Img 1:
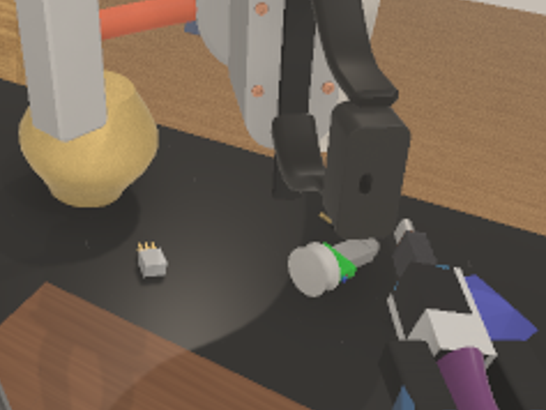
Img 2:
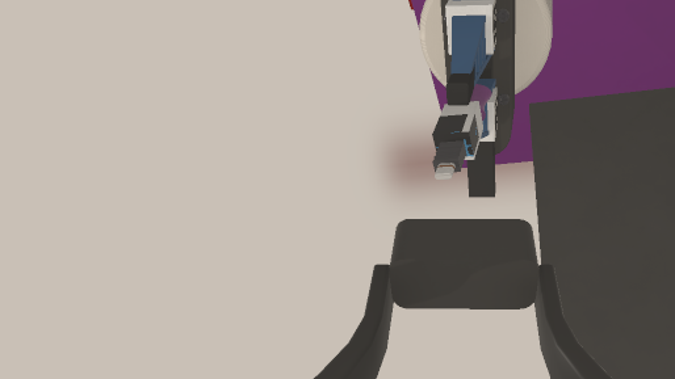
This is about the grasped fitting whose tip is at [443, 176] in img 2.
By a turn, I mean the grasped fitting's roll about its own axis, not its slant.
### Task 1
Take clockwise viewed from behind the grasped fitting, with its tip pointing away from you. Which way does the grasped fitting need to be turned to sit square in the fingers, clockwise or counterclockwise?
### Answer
counterclockwise

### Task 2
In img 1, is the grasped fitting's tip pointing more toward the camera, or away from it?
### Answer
away

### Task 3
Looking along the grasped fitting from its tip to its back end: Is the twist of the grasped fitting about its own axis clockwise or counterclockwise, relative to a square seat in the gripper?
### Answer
counterclockwise
